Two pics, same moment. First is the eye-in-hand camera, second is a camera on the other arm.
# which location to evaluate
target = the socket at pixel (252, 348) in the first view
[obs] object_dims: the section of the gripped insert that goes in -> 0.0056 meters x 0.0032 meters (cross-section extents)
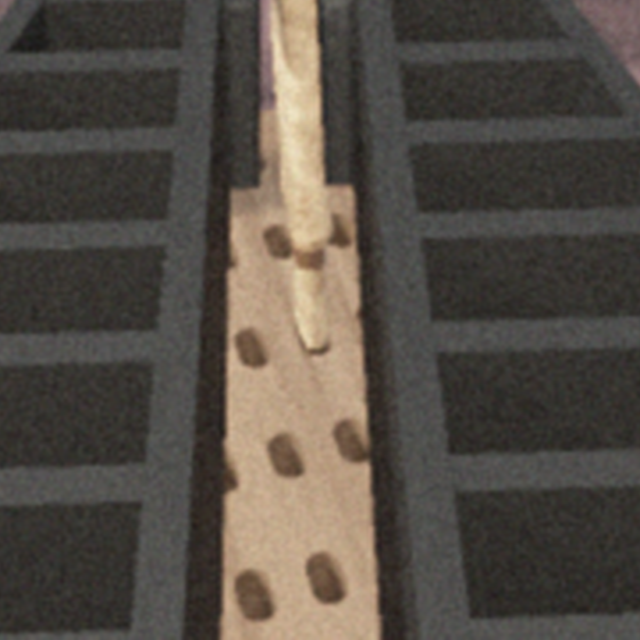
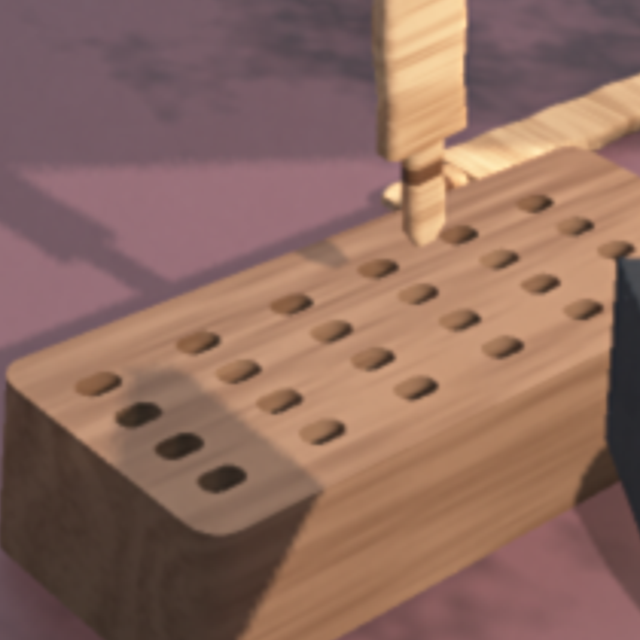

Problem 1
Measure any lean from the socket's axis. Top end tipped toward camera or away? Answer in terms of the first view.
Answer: away
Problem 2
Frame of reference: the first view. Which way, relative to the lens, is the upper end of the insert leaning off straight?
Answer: Away from the lens
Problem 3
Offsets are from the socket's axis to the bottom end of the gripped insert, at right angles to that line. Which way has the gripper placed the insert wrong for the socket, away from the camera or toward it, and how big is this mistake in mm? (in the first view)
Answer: Toward the camera, 9.4 mm.
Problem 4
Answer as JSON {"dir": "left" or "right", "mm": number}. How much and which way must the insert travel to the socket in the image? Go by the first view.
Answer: {"dir": "left", "mm": 6.7}
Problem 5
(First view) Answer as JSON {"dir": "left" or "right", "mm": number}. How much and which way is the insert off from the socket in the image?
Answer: {"dir": "right", "mm": 6.7}
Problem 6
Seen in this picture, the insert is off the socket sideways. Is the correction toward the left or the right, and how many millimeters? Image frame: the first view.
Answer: Toward the left, 6.7 mm
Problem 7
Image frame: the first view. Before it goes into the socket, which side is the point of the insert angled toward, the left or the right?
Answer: It's angled toward the right.
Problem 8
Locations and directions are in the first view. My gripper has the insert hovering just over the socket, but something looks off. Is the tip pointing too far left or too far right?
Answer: Too far right.
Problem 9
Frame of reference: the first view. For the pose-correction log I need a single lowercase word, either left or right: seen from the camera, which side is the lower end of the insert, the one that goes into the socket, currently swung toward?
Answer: right
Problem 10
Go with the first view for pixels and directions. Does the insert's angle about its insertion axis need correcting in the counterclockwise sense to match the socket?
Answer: Yes.
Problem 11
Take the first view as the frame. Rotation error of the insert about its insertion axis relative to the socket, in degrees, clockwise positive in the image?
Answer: +6
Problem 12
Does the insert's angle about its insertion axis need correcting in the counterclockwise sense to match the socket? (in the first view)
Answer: Yes.
